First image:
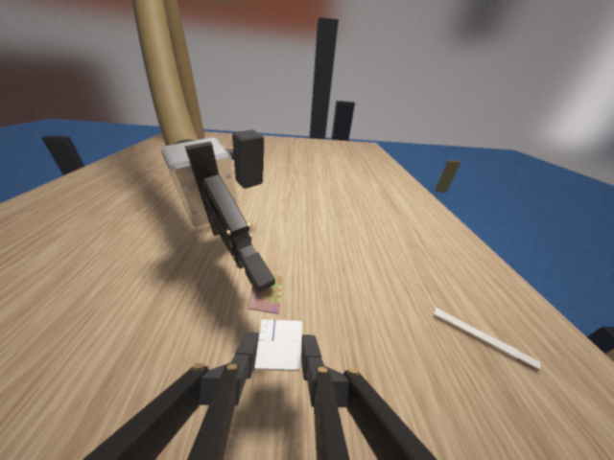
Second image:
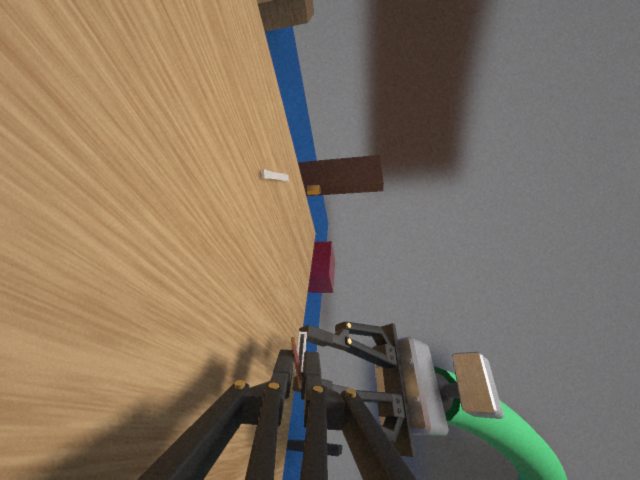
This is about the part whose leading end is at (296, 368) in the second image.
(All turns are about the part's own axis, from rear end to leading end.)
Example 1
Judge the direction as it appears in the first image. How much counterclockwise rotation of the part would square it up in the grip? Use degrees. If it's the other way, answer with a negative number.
+19
